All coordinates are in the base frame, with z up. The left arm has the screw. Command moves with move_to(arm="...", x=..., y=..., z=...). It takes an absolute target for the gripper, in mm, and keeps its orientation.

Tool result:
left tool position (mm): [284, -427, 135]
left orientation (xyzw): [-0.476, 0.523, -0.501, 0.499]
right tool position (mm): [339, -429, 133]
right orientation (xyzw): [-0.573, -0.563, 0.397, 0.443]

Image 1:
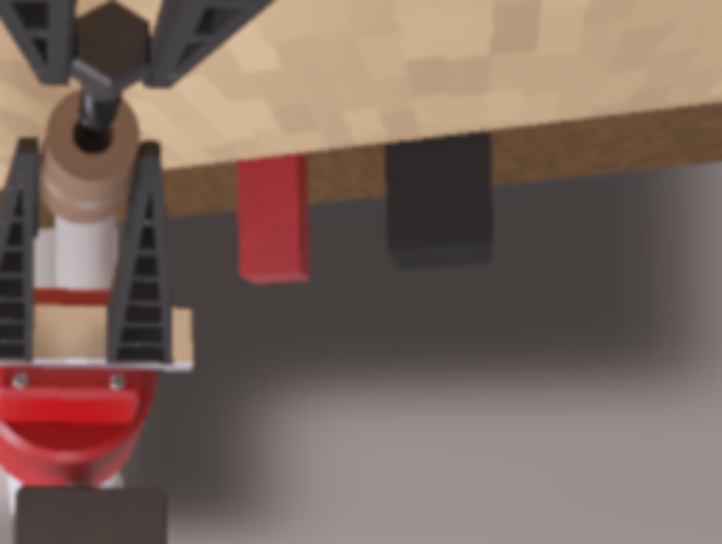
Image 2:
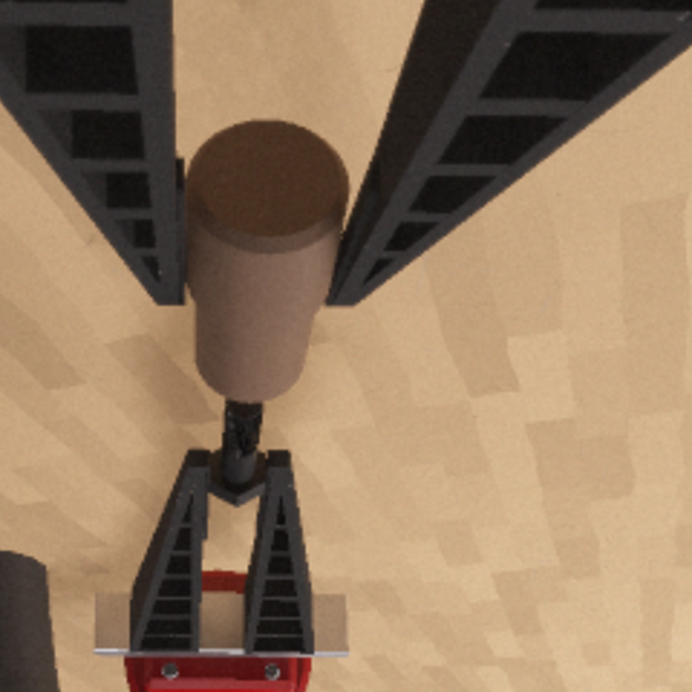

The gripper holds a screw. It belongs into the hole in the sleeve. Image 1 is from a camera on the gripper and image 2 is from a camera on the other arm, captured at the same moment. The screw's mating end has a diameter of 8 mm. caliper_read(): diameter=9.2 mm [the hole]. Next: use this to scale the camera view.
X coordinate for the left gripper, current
284
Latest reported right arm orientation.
[-0.573, -0.563, 0.397, 0.443]
